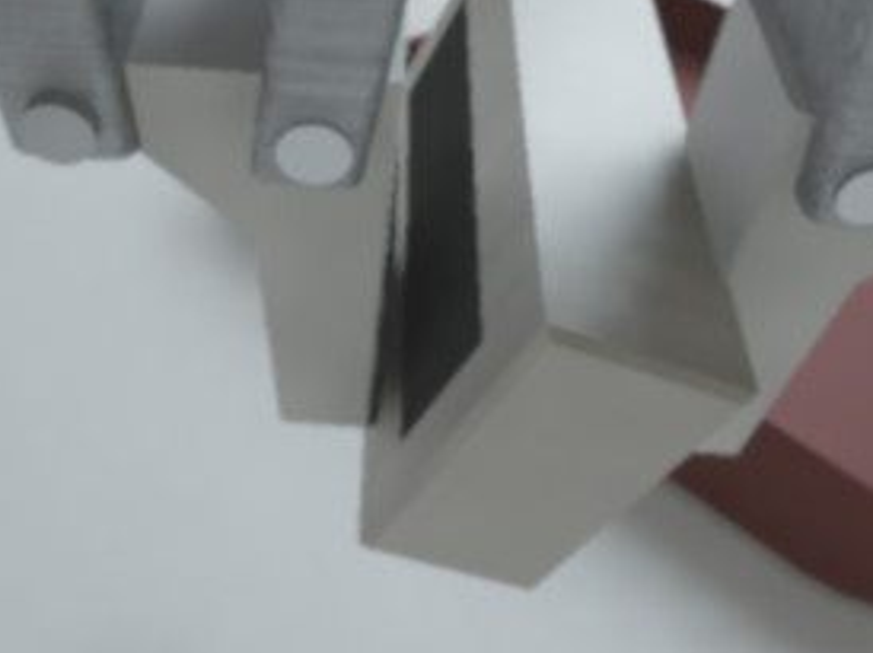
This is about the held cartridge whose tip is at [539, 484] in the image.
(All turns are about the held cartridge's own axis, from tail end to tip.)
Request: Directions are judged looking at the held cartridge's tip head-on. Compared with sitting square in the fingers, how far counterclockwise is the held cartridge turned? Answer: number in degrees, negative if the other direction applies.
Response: -20
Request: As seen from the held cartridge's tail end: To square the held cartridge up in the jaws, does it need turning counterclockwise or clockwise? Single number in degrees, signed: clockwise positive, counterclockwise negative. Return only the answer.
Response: 20
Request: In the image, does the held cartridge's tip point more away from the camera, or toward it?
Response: Toward
